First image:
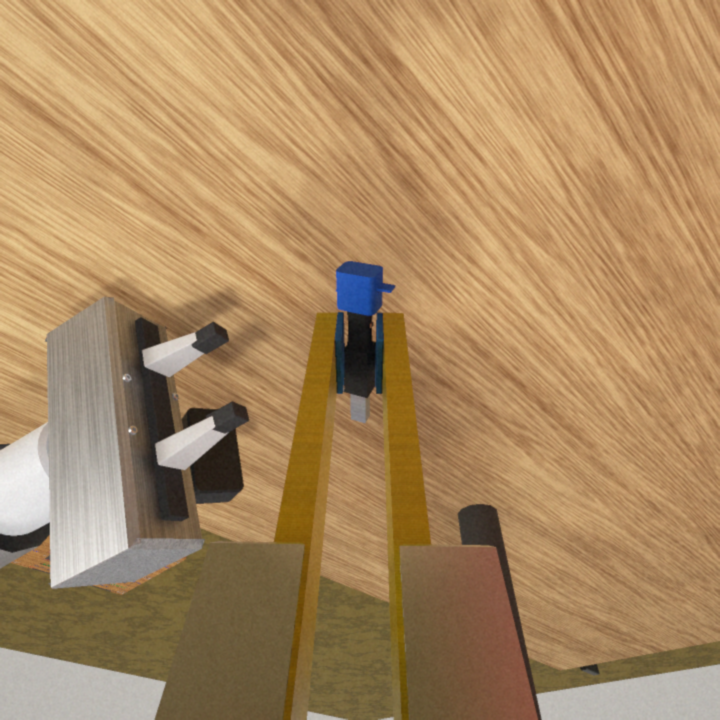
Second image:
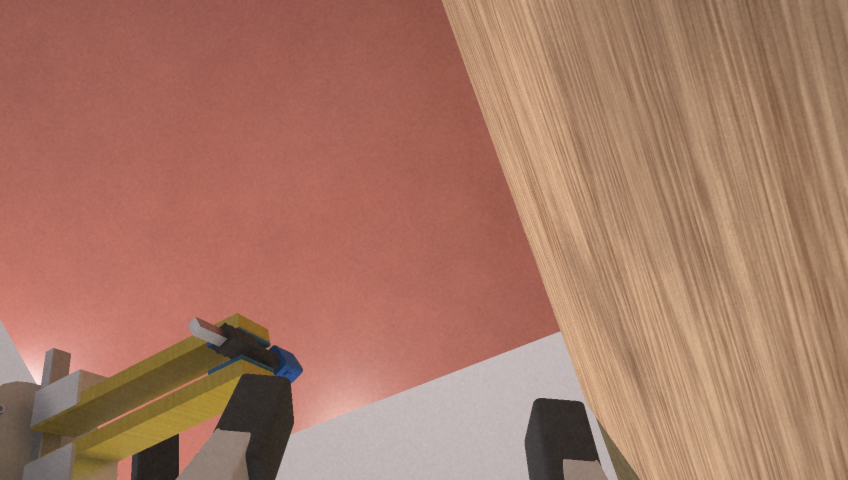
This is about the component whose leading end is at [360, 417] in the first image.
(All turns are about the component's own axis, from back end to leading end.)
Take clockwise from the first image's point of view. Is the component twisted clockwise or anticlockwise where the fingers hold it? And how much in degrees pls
Clockwise, 22 degrees

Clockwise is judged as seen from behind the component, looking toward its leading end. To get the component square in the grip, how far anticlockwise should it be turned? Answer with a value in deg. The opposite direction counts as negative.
22

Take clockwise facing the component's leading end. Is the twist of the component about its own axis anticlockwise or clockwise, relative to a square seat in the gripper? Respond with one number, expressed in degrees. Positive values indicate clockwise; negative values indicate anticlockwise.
-22
